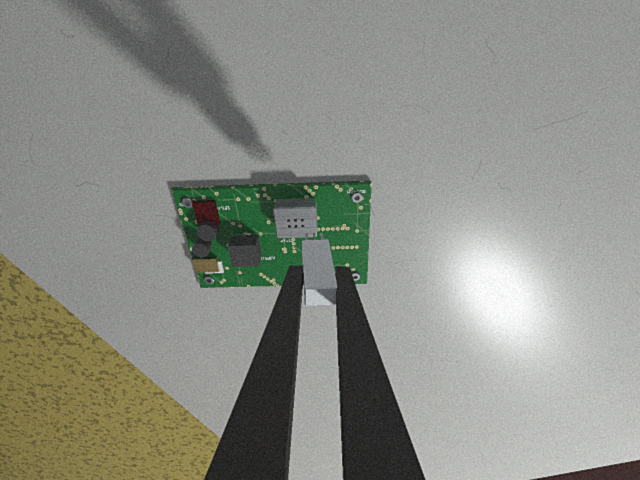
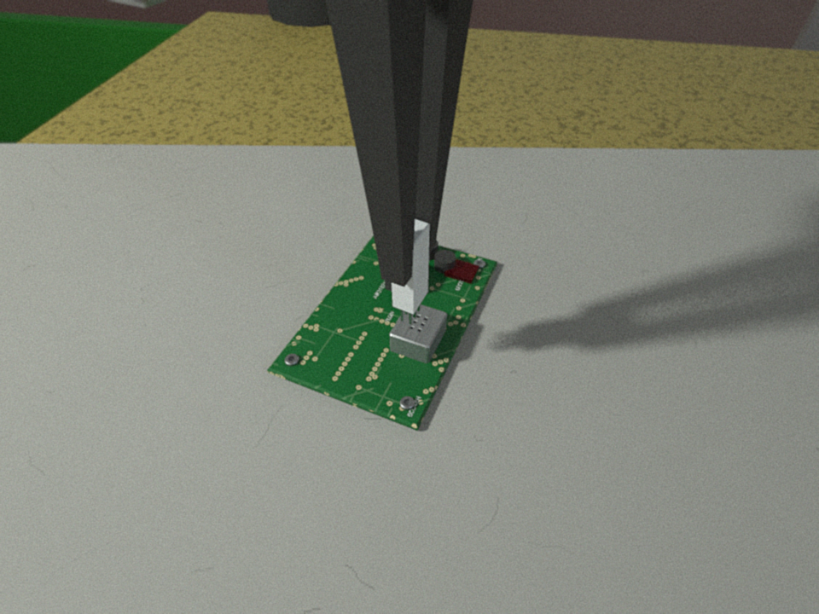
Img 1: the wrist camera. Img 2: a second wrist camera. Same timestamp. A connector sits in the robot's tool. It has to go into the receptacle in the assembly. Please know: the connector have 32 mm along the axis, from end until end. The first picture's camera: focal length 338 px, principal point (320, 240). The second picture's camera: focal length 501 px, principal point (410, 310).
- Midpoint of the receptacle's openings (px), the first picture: (295, 223)
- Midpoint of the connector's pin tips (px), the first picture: (313, 237)
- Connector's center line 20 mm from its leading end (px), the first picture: (317, 271)
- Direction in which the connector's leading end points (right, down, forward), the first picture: [-0.08, -0.51, 0.85]
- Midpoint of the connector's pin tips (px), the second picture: (410, 315)
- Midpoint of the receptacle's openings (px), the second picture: (418, 322)
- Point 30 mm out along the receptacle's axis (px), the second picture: (420, 245)
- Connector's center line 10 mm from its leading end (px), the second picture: (410, 291)
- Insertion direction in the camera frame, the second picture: [-0.01, 0.69, 0.72]
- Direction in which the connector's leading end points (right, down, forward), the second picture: [0.01, 0.62, 0.78]
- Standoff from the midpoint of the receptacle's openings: 10.6 mm
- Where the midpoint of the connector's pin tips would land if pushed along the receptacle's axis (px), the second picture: (410, 339)
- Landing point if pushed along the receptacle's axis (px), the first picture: (314, 222)
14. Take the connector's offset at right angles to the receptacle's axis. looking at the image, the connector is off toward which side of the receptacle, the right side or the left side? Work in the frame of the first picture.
the right side
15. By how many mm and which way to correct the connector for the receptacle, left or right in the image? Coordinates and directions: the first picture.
7.0 mm left
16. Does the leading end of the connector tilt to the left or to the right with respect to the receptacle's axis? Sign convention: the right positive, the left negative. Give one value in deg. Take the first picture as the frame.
-5
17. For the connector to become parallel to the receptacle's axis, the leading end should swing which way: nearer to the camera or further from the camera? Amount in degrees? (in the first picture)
2 degrees nearer
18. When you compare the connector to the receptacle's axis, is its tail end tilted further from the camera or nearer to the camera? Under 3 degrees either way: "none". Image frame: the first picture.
none
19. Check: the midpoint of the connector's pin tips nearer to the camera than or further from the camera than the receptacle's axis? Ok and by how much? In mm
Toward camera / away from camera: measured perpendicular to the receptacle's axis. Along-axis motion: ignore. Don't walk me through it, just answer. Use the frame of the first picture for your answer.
1.4 mm nearer
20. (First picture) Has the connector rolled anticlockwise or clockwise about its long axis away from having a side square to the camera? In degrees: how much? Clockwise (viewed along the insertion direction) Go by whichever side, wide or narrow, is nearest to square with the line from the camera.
6 degrees clockwise
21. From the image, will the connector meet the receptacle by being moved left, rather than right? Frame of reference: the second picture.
No
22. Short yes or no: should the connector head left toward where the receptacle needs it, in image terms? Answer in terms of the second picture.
No
